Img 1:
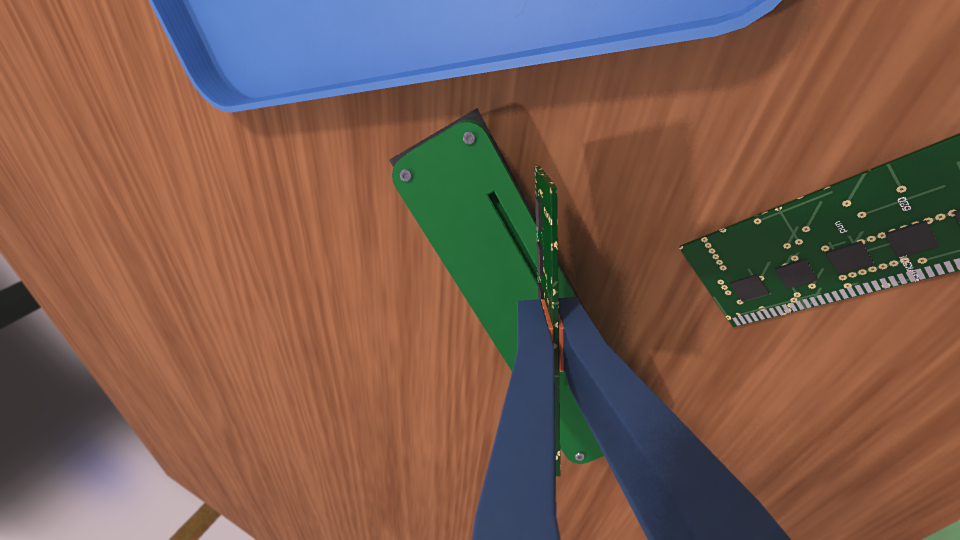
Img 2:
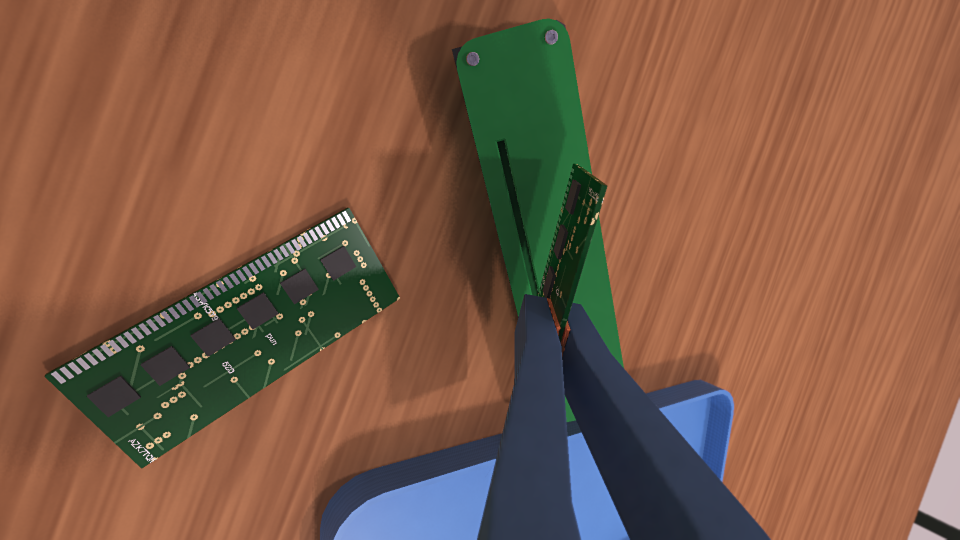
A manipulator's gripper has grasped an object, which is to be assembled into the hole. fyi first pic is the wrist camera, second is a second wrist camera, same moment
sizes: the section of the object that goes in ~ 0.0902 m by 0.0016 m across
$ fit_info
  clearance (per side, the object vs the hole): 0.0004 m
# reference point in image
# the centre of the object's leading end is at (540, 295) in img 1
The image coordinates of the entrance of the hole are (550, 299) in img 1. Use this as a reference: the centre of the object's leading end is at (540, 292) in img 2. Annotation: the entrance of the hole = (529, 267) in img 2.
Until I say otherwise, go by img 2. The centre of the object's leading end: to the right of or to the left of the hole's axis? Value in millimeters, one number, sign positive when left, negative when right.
-1.5
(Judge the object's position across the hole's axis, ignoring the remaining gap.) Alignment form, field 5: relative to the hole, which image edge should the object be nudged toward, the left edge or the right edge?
Left edge
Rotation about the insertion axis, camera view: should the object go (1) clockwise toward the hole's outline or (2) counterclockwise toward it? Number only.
2
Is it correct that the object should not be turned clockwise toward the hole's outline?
Yes
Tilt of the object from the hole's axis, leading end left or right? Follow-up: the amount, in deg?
0 degrees
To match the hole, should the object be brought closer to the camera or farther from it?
Closer
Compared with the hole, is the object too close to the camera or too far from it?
Too far
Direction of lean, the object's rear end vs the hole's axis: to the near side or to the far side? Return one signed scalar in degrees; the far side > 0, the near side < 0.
0
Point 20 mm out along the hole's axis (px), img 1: (559, 325)
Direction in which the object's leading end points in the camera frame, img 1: [0.01, -0.36, 0.93]
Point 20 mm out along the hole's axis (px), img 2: (535, 289)
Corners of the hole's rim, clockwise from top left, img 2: (497, 146), (505, 144), (555, 368), (549, 369)
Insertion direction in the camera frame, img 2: [0.01, -0.36, 0.93]
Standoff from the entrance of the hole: 7.7 mm
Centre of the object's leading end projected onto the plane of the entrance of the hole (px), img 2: (538, 283)
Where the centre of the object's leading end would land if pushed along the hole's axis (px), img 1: (537, 287)
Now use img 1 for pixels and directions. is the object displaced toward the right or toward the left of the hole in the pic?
toward the left
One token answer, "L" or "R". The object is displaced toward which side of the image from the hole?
L
